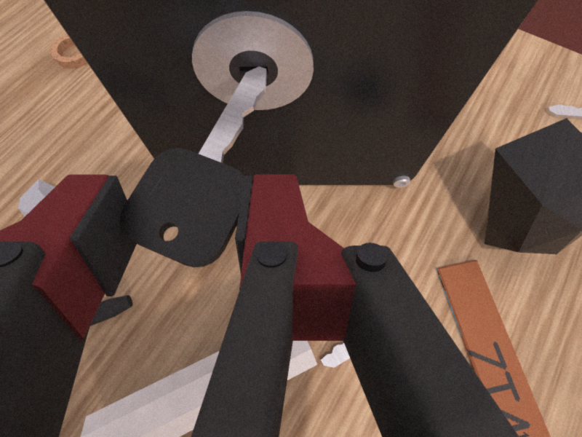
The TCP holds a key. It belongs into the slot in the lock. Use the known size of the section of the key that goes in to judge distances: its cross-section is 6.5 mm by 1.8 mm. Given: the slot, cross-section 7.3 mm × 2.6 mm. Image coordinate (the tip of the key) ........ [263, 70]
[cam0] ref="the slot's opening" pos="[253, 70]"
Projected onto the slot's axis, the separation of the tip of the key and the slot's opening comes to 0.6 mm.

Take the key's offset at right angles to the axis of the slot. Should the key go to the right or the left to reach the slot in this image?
The left
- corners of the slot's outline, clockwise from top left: [238, 66], [267, 66], [268, 74], [240, 74]
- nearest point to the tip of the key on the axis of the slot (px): [253, 72]
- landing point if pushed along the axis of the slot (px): [263, 68]
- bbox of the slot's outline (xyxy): [238, 66, 268, 74]
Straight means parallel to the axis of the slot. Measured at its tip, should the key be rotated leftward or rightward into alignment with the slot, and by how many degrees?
Leftward, 23°
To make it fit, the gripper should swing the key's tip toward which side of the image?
Left
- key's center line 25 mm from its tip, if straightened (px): [259, 155]
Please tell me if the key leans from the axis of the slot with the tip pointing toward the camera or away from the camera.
toward
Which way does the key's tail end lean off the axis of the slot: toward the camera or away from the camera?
away
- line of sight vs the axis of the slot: 45°
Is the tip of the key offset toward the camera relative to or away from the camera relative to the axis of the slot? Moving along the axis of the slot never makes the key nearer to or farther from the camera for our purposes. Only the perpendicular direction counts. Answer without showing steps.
toward
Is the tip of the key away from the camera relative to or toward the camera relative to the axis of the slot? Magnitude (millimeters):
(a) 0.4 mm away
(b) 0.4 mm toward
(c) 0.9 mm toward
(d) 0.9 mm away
c
